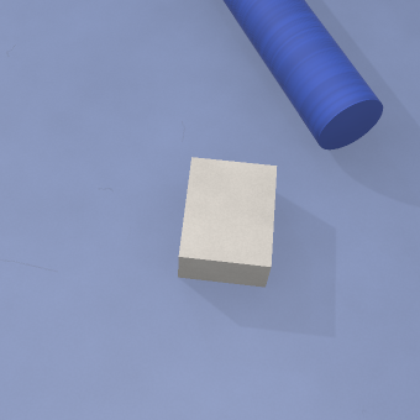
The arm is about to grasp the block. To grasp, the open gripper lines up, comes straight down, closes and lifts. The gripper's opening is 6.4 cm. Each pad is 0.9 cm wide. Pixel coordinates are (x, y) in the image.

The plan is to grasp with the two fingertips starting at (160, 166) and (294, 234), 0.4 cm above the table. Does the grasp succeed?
Yes
